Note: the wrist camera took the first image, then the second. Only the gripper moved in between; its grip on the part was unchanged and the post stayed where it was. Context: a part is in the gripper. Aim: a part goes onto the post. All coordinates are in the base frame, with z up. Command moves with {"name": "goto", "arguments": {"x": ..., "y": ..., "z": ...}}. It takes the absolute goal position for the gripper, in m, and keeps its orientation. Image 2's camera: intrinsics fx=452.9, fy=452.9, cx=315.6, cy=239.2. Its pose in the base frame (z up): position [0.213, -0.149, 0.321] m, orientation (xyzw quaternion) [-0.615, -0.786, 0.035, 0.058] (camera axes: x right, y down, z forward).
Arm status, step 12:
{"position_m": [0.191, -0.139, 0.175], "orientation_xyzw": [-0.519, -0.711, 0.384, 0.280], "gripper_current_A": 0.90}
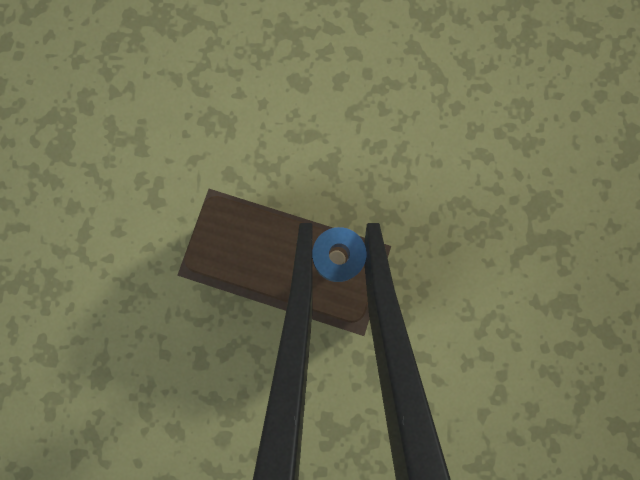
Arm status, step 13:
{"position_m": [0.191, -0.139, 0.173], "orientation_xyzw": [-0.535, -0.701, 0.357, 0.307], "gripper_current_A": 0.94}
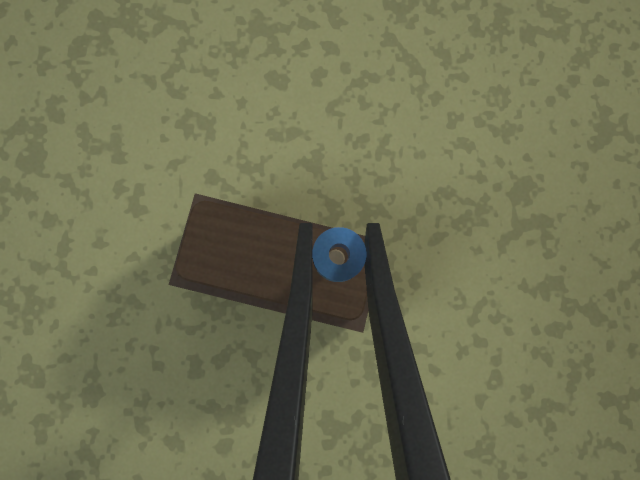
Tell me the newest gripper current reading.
0.94 A
